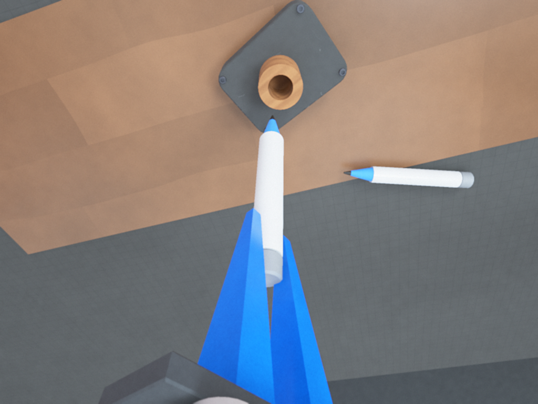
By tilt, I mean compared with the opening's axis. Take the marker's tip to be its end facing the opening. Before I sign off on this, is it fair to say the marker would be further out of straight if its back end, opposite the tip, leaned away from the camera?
Yes
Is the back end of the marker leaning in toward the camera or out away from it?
away
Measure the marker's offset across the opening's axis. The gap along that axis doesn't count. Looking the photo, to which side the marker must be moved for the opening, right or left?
Right
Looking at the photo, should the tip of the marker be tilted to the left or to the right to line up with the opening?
To the left.
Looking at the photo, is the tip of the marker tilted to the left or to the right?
To the right.
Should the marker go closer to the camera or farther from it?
Closer
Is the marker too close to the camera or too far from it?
Too far
